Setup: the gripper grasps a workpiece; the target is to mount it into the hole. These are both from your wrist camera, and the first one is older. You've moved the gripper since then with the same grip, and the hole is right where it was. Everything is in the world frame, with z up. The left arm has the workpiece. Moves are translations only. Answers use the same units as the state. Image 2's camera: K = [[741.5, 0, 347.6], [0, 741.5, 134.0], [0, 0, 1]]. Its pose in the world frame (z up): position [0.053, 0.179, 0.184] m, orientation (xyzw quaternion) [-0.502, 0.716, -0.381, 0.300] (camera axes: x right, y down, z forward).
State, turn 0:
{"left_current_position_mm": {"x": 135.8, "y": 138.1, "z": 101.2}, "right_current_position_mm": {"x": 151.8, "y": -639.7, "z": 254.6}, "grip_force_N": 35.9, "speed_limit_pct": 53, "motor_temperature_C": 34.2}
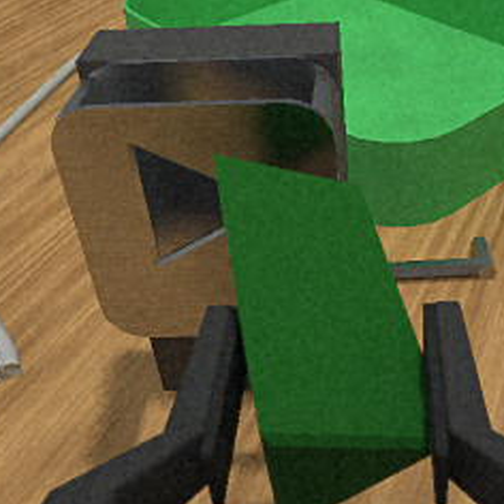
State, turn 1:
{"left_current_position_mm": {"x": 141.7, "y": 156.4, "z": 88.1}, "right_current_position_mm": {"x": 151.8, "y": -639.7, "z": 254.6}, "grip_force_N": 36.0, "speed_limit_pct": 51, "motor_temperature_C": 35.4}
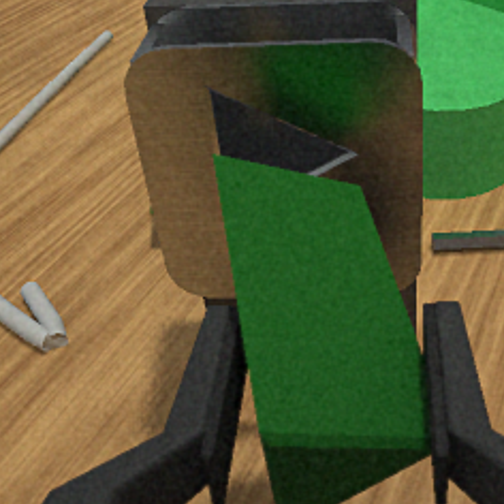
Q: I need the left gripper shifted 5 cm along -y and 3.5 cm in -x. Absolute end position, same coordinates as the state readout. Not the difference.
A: {"x": 106.7, "y": 106.4, "z": 88.1}

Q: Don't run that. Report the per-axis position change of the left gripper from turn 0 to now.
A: {"x": 5.9, "y": 18.3, "z": -13.1}

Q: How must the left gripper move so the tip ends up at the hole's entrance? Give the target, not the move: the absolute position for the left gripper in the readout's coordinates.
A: {"x": 156.7, "y": 154.3, "z": 89.0}
